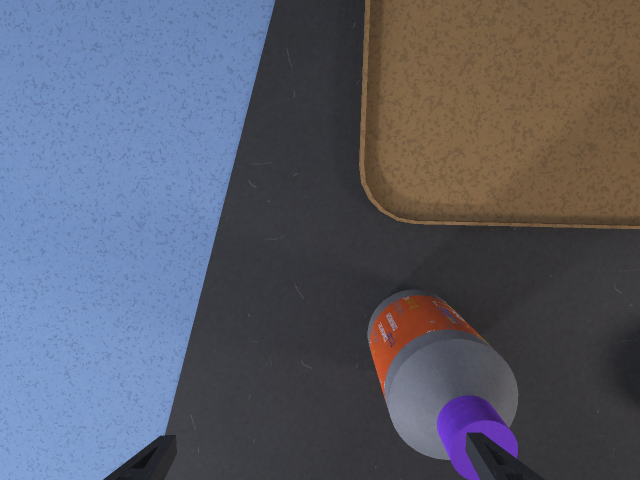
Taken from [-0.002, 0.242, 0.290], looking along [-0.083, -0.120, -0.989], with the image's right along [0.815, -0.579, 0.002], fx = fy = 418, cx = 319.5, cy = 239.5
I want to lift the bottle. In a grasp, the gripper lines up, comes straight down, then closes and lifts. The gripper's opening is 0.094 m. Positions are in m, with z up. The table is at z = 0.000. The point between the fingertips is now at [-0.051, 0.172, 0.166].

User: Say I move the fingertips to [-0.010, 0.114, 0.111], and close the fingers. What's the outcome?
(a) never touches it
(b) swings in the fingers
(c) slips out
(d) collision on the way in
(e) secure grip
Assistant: e

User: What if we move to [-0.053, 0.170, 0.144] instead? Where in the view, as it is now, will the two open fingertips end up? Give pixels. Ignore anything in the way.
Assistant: [196, 415] and [445, 413]

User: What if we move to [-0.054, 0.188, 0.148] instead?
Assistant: [159, 383] and [418, 381]

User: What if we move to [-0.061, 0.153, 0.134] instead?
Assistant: [211, 443] and [442, 441]

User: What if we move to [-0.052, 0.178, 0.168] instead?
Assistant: [159, 438] and [455, 435]

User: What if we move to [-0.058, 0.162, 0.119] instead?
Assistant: [214, 403] and [427, 401]

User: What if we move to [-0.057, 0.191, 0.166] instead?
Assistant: [126, 409] and [419, 407]
